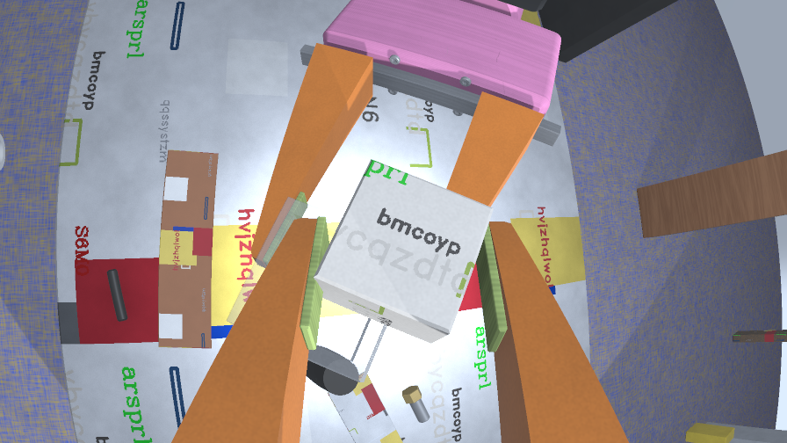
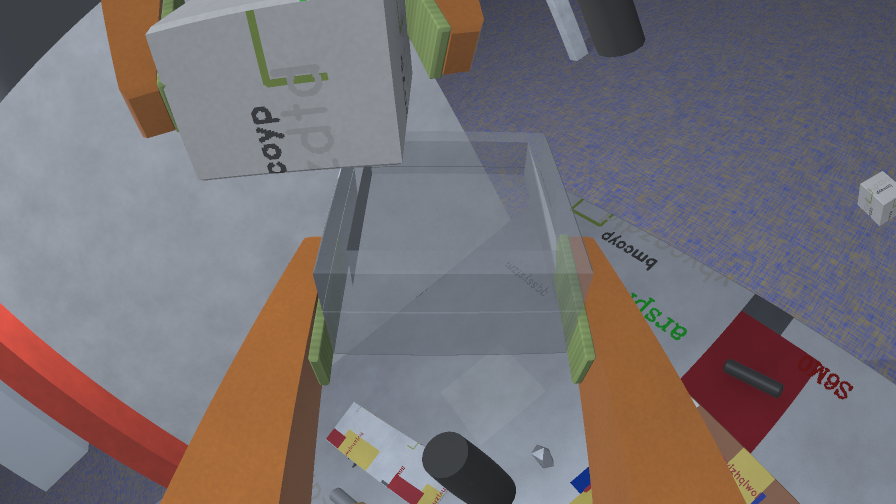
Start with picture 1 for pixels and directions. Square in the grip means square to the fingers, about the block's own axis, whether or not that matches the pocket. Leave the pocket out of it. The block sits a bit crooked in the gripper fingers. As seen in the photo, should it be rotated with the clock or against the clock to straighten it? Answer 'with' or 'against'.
against
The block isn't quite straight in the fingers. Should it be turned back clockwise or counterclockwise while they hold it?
It should be turned back counterclockwise, 21 degrees.
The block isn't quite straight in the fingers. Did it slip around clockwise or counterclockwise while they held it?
It slipped around clockwise, 21 degrees.
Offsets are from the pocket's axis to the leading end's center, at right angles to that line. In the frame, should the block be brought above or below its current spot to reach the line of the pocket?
Above
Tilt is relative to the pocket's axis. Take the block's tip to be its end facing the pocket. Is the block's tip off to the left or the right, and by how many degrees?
The left, 4°
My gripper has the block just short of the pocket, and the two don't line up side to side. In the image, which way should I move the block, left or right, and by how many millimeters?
Left, 24 mm
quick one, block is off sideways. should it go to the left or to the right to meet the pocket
to the left
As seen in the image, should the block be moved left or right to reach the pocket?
Left
